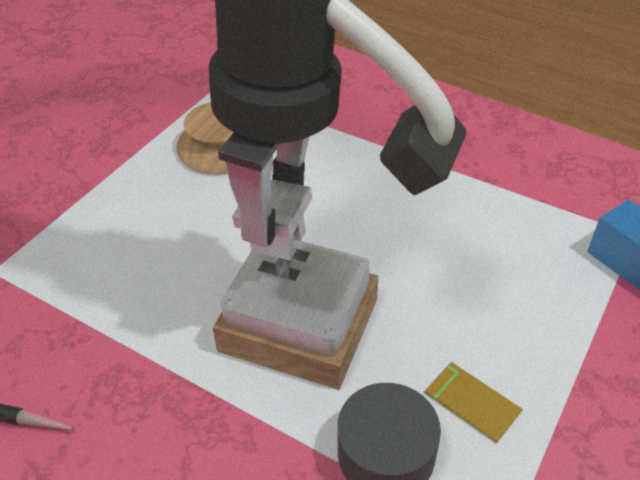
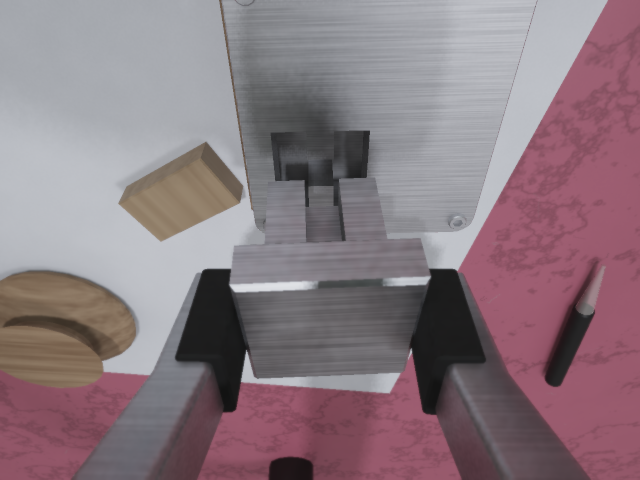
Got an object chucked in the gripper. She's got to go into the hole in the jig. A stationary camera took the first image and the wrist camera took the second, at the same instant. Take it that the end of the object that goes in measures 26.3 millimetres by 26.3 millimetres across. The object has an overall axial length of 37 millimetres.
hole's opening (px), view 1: (284, 261)
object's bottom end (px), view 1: (279, 241)
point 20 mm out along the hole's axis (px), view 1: (282, 240)
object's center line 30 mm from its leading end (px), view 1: (273, 207)
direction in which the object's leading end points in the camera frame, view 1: [0.09, 0.69, 0.72]
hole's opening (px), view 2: (320, 173)
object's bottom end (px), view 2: (322, 218)
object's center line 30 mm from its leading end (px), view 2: (328, 312)
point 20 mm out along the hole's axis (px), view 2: (322, 216)
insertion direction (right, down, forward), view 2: [0.00, -0.69, 0.73]
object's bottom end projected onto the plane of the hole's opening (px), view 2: (320, 179)
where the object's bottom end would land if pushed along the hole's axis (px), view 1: (281, 260)
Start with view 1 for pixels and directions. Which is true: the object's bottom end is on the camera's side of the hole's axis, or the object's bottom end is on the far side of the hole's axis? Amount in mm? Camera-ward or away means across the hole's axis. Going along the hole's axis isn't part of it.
far side, 0.9 mm
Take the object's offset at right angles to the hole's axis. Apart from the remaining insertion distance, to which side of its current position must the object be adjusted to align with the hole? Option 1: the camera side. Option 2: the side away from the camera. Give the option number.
1
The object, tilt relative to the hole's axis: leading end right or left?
right
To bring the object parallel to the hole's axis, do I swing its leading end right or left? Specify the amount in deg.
left, 4°
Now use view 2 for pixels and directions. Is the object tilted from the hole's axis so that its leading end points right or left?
left
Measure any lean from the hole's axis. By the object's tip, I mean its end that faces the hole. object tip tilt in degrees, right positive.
-2
